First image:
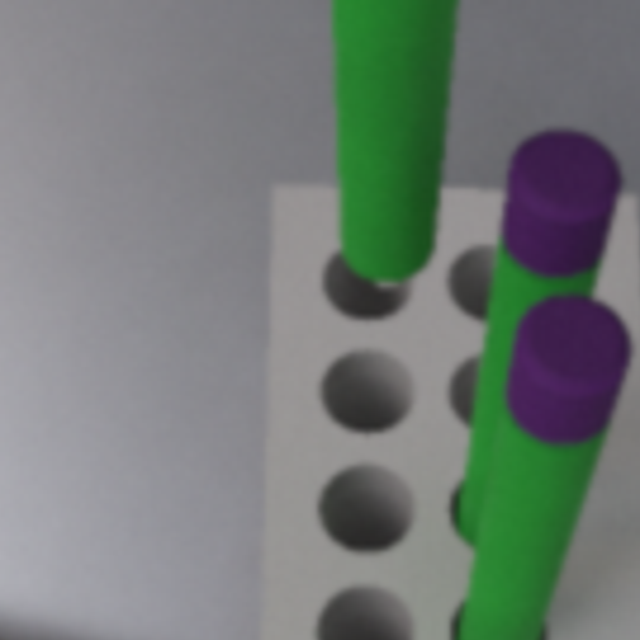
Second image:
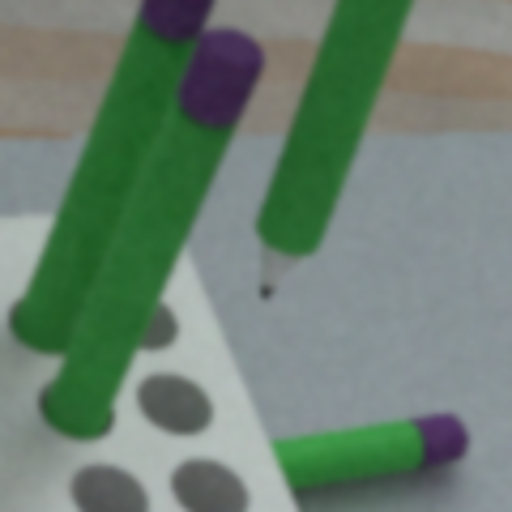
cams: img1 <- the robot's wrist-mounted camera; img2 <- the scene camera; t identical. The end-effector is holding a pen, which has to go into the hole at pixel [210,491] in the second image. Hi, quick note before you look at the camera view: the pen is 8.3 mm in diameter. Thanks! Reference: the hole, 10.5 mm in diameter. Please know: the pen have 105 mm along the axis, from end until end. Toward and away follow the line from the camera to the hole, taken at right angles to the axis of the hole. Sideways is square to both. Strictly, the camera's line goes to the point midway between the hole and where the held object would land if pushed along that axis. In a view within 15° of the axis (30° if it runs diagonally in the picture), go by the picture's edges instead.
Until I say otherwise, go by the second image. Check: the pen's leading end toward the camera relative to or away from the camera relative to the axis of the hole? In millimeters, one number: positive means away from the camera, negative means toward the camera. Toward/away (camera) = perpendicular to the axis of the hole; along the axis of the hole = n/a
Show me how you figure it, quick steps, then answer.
The second image: leading end at [264, 297], hole at [210, 491]
The first image: leading end at [386, 286], hole at [367, 391]
Let g be the gap along the axis, d the offset away from the second image's camera, and s the offset to the right in the second image
s ≈ -4.3 mm
In the second image it looks 24.4 mm out along the axis: 0.66 g + 0.75 d + 0.01 s = 24.4
In the first image it looks 9.8 mm out along the axis: 0.42 g - 0.71 d + 0.57 s = 9.8
Solving: g = 33.9 mm, d = 2.8 mm
Answer: 2.8
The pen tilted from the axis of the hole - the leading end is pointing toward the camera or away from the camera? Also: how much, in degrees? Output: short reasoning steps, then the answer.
Leading end at [264, 297]
30 mm back along its center line: [331, 118]
If it were straight, that would be at [340, 137]
The difference has a component of 13.5 px away from the camera
At about 5.62 px/mm, that's 13.5 / 5.62 = 2.4 mm
Its back end leans asin(2.4 / 30) = 5° that way, so its leading end points toward the camera
Answer: Toward, 5°
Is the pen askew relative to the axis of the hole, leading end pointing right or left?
Right
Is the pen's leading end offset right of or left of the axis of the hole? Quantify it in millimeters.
Left, 4.3 mm
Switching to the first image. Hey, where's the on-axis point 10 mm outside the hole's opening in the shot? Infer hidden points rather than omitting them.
[368, 351]
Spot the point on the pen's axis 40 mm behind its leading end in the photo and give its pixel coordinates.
[393, 80]
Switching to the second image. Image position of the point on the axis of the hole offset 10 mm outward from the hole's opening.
[232, 444]
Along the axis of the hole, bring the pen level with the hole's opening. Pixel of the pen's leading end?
[186, 461]
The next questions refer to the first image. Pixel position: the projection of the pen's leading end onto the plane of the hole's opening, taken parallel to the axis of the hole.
[382, 431]
